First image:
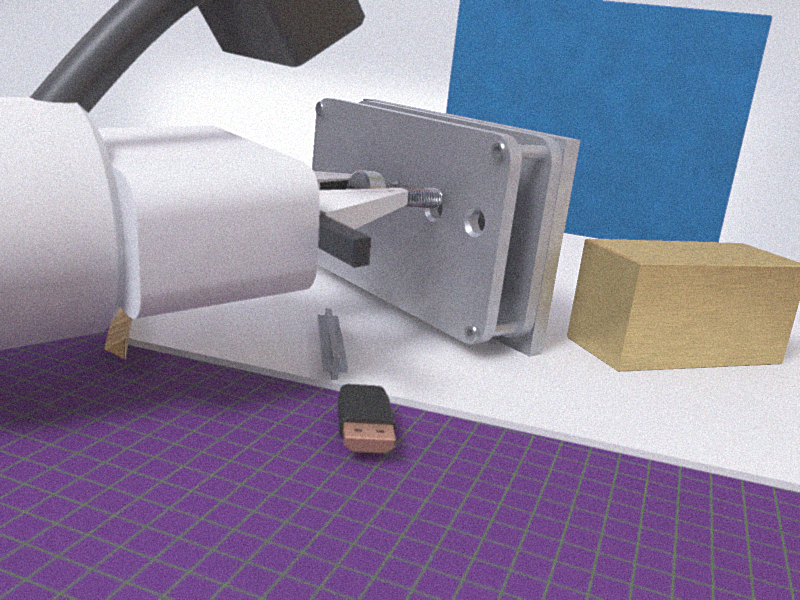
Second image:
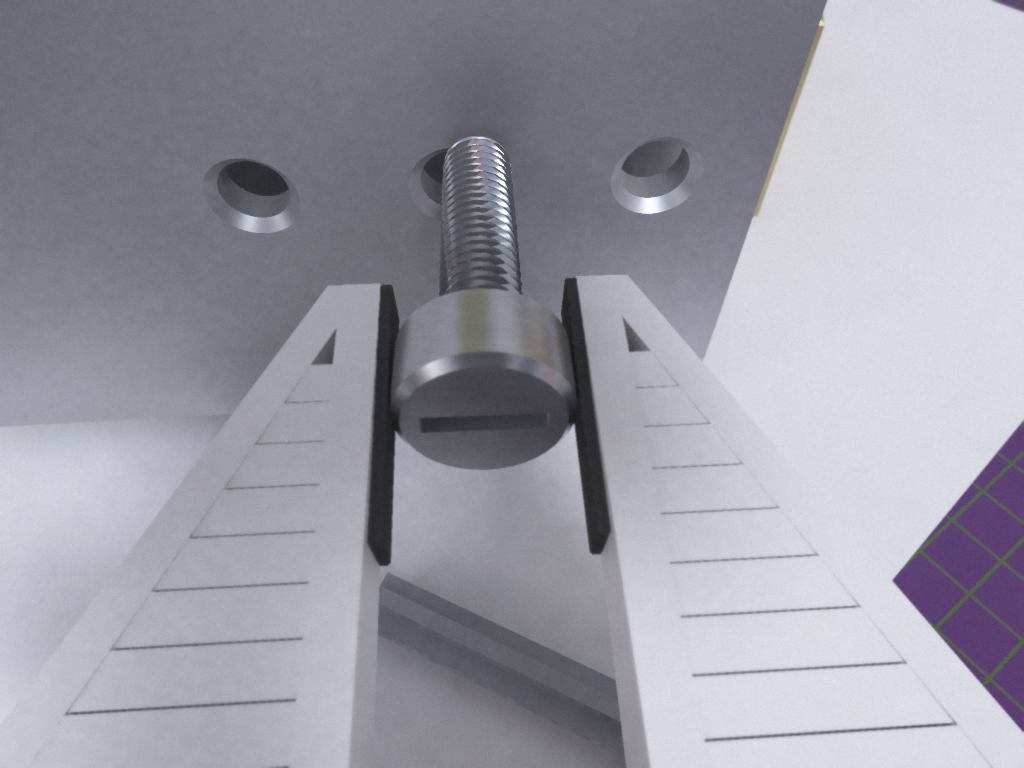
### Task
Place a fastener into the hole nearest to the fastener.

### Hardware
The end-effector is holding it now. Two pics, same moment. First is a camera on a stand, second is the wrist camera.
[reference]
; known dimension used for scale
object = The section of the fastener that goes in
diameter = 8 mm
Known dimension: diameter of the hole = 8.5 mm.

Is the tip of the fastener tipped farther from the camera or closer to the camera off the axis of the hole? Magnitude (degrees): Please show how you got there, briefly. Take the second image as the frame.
If it were straight, the fastener would be seen about 37° from end-on
It's seen about 32° from end-on
Its back end leans 37 - 32 = 5° closer to the camera, so its tip points farther from the camera
So: farther, 5°
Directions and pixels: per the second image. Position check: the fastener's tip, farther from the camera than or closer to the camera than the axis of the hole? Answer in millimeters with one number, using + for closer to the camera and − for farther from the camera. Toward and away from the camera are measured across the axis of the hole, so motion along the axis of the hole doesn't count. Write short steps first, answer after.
The second image: tip at (477, 165), hole at (455, 187)
The first image: tip at (436, 198), hole at (433, 207)
Let g be the gap along the axis, d the offset away from the second image's camera, and s the offset to the right in the second image
s ≈ 2.6 mm
In the second image it looks -2.5 mm out along the axis: 0.62 g + 0.78 d - 0.02 s = -2.5
In the first image it looks -3.5 mm across the axis (down is positive): 0.96 d + 0.28 s = -3.5
Solving: g = 1.6 mm, d = -4.4 mm
So: 4.4
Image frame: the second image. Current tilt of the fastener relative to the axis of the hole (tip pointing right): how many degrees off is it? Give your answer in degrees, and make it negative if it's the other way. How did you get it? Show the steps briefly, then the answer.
Tip at (477, 165)
30 mm back along its center line: (482, 356)
If it were straight, that would be at (485, 374)
The difference has a component of 2.6 px left
At about 11.26 px/mm, that's 2.6 / 11.26 = 0.2 mm
Its back end leans asin(0.2 / 30) = 0° that way
So: 0
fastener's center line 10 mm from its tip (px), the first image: (415, 196)
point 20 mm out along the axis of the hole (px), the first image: (392, 208)
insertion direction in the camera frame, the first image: [0.80, -0.09, 0.59]
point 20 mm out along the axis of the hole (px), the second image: (456, 310)
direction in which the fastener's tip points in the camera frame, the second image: [-0.05, -0.76, 0.65]
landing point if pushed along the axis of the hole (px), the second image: (476, 157)
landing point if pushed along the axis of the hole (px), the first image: (439, 198)
